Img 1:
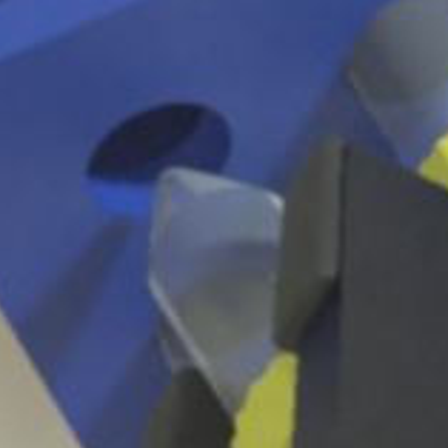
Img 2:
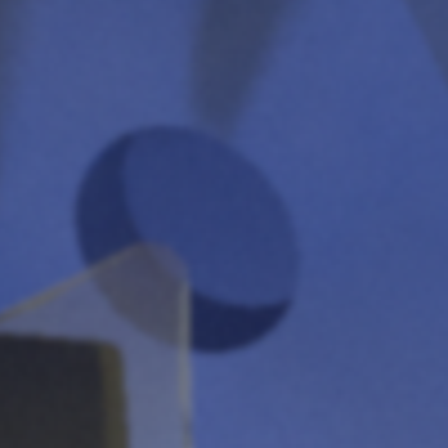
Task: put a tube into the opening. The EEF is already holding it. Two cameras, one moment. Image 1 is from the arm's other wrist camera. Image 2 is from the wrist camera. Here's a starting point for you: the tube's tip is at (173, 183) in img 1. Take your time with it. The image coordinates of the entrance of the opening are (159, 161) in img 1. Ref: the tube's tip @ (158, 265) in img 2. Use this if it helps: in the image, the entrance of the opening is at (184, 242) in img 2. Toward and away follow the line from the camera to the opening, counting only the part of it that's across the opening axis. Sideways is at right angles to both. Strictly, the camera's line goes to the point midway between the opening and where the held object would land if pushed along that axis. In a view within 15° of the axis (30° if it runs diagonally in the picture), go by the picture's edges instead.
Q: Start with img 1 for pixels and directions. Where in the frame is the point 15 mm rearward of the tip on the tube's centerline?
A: (231, 265)
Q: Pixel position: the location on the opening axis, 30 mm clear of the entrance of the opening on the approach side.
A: (276, 387)
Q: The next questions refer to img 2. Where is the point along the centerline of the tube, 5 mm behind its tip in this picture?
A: (127, 317)
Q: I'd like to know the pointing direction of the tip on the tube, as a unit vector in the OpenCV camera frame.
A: [0.41, -0.66, 0.63]
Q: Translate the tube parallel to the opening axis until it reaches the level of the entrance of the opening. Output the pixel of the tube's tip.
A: (182, 242)
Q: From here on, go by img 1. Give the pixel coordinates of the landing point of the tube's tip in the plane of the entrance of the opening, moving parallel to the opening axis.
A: (161, 160)
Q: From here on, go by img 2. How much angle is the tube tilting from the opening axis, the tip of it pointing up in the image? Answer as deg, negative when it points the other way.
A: +11
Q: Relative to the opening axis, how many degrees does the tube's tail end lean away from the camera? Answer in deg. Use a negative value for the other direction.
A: +8
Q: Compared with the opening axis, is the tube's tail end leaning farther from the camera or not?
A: Yes
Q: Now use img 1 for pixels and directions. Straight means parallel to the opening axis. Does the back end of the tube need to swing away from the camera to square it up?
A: Yes
